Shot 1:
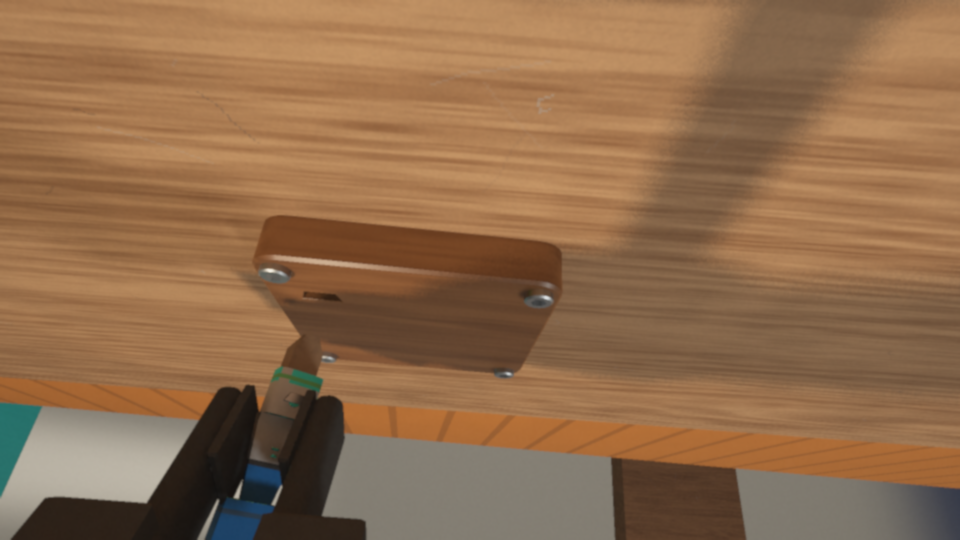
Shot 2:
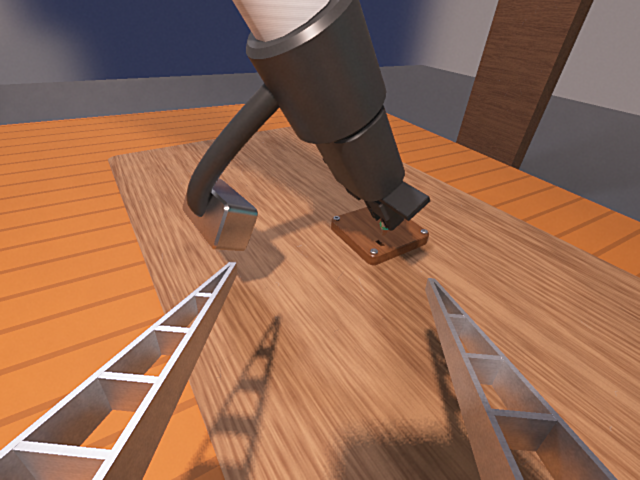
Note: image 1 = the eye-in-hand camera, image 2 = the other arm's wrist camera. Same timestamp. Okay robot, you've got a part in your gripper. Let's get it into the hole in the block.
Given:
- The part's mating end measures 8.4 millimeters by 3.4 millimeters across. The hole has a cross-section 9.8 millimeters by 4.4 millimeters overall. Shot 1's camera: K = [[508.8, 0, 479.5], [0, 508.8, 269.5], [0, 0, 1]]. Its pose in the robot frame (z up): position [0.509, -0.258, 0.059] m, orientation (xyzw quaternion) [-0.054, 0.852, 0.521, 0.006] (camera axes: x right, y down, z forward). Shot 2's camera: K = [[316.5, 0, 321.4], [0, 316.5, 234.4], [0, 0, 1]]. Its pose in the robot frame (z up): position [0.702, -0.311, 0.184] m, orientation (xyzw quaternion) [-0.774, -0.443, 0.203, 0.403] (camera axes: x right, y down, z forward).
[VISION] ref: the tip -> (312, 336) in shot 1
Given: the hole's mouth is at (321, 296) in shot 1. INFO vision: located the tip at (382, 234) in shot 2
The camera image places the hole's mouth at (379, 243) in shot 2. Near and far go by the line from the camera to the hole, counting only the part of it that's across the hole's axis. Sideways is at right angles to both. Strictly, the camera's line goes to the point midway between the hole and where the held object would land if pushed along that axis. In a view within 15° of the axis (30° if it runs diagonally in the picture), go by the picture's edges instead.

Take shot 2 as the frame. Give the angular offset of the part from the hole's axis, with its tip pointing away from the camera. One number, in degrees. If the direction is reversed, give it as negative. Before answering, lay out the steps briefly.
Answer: If it were straight, the part would be seen about 55° from end-on
It's seen about 52° from end-on
Its back end leans 55 - 52 = 3° towards the camera, so its tip points away from the camera
=> 3
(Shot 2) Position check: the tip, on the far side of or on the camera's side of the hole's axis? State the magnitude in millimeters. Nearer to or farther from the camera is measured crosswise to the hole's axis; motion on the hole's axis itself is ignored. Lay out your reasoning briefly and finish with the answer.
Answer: Shot 2: tip at (382, 234), hole at (379, 243)
Shot 1: tip at (312, 336), hole at (321, 296)
Let g be the gap along the axis, d the offset away from shot 2's camera, and s the offset to the right in shot 2
s ≈ 0.7 mm
In shot 2 it looks 8.4 mm out along the axis: 0.8 g + 0.6 d = 8.4
In shot 1 it looks 0.1 mm across the axis (right is positive): 0.86 d - 0.52 s = 0.1
Solving: g = 10.1 mm, d = 0.5 mm
=> Far side, 0.5 mm
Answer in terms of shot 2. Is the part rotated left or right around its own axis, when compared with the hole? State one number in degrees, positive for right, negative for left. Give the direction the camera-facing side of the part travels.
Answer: -30
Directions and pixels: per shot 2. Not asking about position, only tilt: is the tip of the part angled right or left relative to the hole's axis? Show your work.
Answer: Tip at (382, 234)
10 mm back along its center line: (385, 225)
If it were straight, that would be at (384, 224)
The difference has a component of 1.1 px right
At about 1.18 px/mm, that's 1.1 / 1.18 = 0.9 mm
Its back end leans asin(0.9 / 10) = 5° that way, so its tip points left
=> Left
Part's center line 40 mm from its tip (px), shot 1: (247, 523)
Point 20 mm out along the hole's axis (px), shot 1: (302, 377)
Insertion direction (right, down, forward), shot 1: [0.07, -0.89, 0.46]
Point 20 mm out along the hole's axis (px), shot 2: (383, 225)
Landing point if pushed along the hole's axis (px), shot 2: (380, 243)
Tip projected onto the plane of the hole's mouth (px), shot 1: (321, 298)
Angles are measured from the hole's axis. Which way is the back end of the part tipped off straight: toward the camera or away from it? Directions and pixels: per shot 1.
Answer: The back end is tipped away from the camera.
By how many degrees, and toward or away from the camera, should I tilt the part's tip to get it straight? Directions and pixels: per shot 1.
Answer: 3 degrees, away from the camera.
